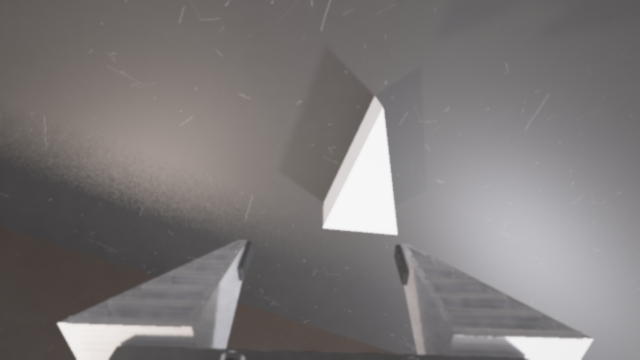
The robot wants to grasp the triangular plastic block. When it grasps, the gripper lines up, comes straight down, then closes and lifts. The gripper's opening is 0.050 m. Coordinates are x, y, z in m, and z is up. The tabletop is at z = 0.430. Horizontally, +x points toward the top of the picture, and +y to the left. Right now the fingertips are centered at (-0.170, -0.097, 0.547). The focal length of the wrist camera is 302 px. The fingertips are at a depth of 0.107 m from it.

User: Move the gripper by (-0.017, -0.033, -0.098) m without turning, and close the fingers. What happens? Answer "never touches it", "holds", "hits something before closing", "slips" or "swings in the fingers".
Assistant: holds

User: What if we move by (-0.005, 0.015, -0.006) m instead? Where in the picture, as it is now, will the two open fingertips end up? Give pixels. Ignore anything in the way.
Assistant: (218, 245) and (349, 248)

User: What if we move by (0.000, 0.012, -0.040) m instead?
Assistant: (245, 192) and (351, 194)
